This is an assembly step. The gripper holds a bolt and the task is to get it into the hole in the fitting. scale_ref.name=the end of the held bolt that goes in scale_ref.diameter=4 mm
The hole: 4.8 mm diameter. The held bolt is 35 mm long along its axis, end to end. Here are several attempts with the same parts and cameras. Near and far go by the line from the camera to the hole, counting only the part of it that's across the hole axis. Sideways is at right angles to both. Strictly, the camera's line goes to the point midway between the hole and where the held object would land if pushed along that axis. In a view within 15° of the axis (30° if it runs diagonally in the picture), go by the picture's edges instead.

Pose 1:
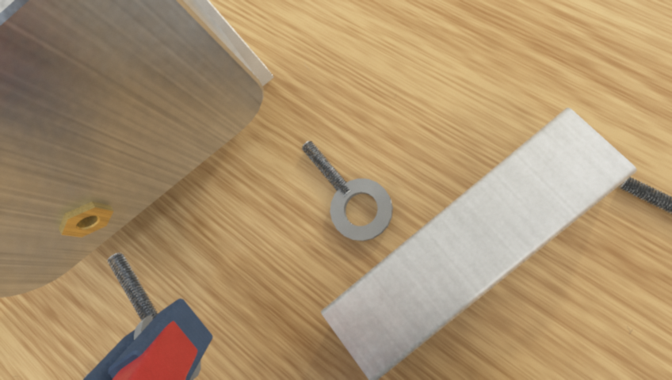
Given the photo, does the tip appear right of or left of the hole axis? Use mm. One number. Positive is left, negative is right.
-1.7

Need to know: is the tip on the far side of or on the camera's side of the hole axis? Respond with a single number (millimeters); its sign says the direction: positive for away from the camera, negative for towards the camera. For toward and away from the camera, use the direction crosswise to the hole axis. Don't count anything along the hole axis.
+2.6

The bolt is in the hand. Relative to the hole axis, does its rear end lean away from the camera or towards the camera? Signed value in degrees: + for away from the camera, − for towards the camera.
0

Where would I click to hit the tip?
x=115, y=257

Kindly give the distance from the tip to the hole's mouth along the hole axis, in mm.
10.0 mm

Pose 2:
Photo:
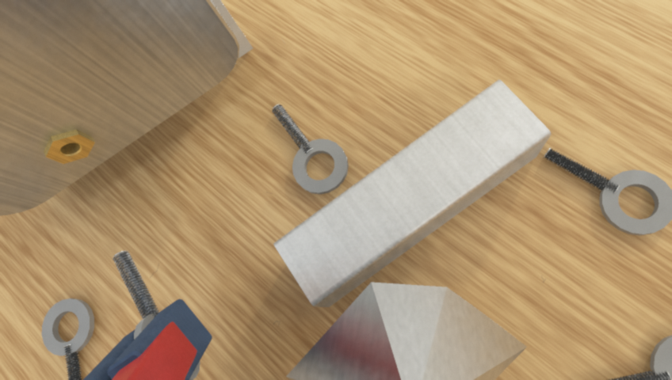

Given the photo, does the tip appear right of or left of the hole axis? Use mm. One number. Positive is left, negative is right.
-0.7

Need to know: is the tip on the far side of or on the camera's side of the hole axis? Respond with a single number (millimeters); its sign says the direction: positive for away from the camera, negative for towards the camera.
-1.0

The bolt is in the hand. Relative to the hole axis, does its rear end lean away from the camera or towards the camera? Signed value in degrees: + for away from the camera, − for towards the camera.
-2

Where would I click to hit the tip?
x=120, y=255

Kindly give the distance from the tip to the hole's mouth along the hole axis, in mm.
34.4 mm

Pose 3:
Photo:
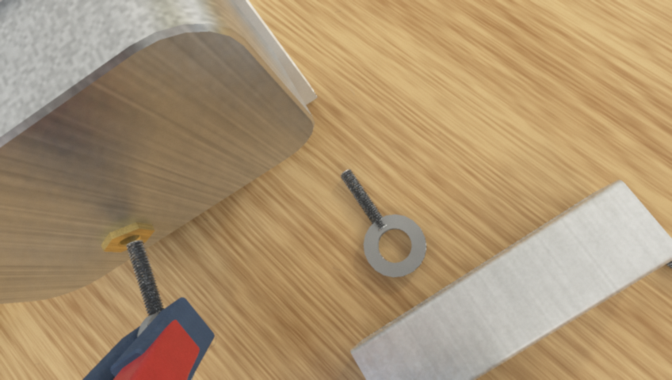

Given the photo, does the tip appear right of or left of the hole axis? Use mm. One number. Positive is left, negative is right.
-0.8

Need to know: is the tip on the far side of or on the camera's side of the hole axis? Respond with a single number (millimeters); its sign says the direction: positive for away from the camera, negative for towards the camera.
-2.6

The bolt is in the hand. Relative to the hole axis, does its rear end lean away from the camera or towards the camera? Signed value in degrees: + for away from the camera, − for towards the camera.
+5

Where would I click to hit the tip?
x=134, y=243

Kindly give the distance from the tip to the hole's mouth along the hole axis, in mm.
2.0 mm

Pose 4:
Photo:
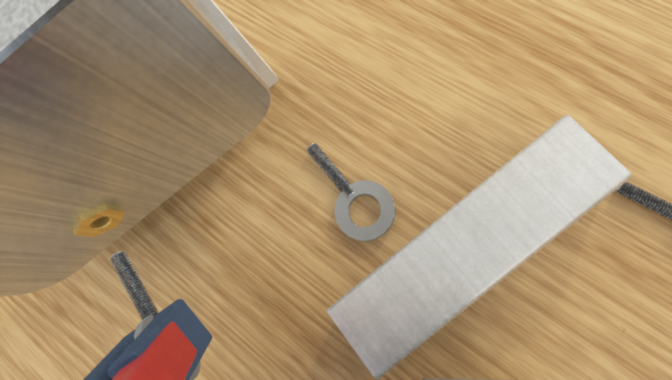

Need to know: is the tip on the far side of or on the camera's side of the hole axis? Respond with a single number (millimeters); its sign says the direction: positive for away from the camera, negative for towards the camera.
-0.3

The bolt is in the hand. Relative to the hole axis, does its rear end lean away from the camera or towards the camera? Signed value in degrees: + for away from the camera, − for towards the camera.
0

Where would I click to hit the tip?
x=117, y=255

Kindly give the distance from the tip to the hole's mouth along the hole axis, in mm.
9.9 mm

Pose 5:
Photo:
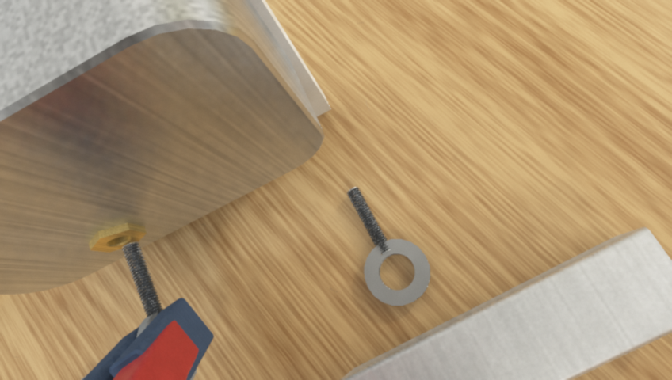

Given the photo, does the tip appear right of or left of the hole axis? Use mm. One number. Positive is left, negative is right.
-2.1

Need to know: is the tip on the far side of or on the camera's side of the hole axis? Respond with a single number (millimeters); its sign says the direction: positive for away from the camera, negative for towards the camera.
+2.7

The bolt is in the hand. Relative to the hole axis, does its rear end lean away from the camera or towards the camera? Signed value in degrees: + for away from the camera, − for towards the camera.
+3

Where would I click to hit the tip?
x=130, y=245

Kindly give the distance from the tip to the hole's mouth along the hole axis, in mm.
0.7 mm

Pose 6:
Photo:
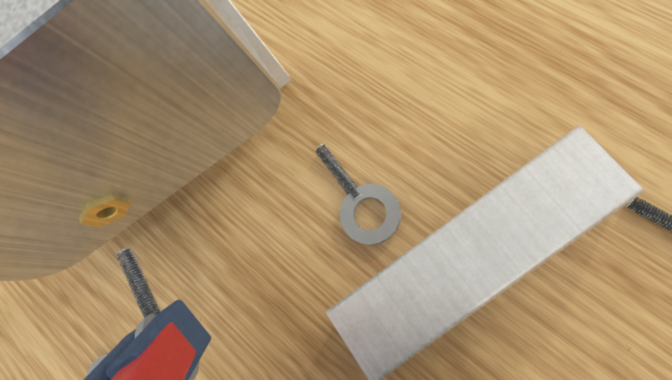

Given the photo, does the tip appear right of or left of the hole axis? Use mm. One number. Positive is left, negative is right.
0.0

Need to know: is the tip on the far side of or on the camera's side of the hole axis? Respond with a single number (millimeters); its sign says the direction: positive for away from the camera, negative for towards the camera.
0.0

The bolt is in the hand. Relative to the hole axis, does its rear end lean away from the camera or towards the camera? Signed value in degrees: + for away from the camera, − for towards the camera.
0

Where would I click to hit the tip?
x=124, y=252

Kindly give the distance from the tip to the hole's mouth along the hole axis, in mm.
11.4 mm

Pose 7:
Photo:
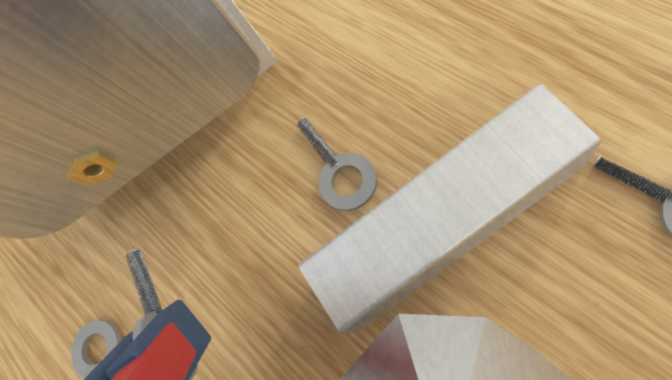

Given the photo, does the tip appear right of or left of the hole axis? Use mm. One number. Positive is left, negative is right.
-1.4

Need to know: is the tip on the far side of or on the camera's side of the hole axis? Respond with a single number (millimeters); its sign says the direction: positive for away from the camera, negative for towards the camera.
+2.7

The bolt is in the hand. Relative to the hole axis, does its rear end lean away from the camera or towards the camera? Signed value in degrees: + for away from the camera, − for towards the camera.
-4

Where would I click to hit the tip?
x=133, y=253

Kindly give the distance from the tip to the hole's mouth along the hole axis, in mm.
25.5 mm

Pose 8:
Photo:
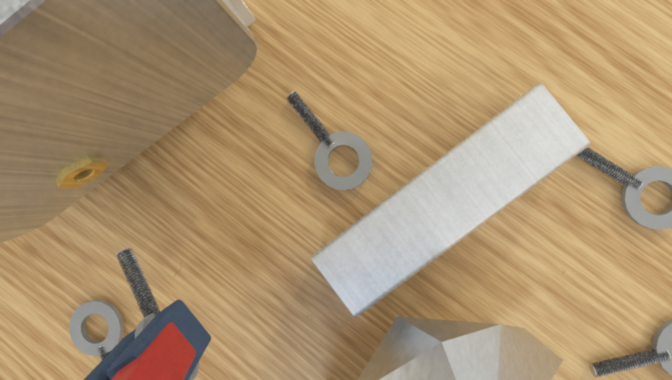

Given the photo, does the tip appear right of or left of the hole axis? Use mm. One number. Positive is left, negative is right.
+1.8

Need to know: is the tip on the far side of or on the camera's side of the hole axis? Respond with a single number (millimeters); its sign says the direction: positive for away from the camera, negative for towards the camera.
+1.2

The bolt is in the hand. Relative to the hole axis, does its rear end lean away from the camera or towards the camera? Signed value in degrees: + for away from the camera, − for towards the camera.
-12

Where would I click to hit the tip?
x=124, y=252

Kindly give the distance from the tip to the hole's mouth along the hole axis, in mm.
21.0 mm
